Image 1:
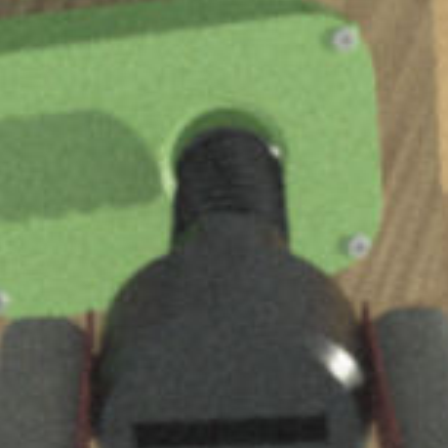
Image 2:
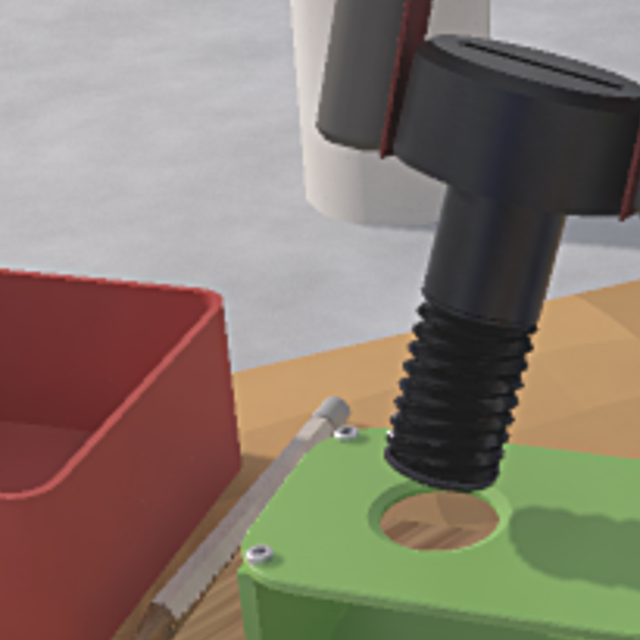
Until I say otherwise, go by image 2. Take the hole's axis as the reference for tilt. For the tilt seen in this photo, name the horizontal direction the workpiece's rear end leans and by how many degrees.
Right, 16°
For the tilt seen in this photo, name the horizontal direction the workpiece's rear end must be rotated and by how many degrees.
Left, 16°
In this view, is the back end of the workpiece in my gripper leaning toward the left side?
No
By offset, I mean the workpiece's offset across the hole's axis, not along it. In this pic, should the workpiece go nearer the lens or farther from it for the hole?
Farther
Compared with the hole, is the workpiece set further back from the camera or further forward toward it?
Further forward
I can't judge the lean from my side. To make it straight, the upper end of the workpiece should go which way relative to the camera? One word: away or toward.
toward
